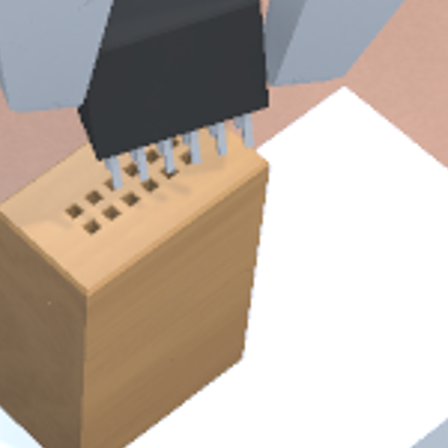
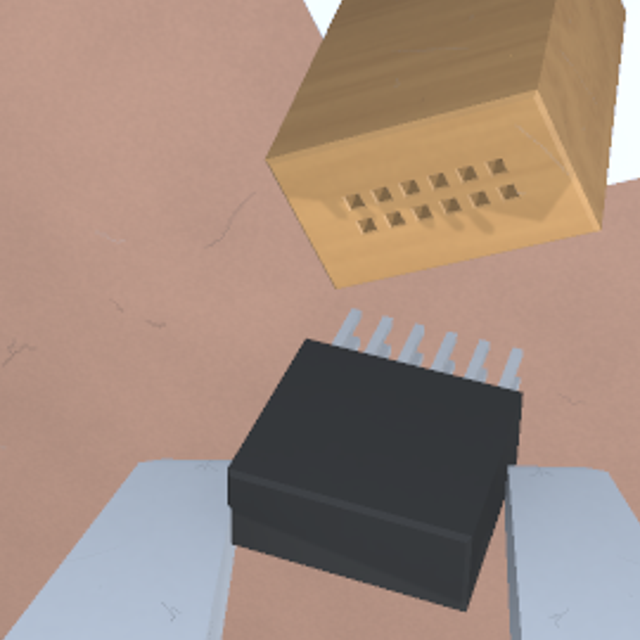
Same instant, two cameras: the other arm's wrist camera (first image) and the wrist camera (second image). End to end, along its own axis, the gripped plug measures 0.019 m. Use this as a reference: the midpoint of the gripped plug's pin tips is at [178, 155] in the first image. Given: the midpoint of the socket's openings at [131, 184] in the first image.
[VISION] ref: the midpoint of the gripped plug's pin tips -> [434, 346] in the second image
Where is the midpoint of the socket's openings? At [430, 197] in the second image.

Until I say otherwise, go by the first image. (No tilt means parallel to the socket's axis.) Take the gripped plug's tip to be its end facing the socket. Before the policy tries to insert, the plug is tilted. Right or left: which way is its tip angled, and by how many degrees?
Right, 8.3 degrees
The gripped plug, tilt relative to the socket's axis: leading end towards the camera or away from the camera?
Towards
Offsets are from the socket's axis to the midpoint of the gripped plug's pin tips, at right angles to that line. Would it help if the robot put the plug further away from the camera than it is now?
Yes
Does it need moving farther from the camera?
Yes.
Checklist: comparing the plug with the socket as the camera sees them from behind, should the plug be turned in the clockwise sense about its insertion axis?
No
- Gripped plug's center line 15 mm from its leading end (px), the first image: [164, 40]
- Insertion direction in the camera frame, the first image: [0.05, 0.48, 0.87]
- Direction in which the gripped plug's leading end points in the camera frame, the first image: [0.19, 0.53, 0.83]
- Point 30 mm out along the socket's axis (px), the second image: [337, 513]
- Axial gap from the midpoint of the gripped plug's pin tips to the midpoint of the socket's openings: 10 mm
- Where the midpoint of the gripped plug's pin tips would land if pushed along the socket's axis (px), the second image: [457, 256]
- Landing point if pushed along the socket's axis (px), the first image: [172, 222]
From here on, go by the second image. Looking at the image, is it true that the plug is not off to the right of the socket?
No
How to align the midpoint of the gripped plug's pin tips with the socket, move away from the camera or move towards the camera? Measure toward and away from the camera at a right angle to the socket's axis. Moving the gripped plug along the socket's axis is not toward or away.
Towards
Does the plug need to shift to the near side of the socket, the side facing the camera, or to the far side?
near
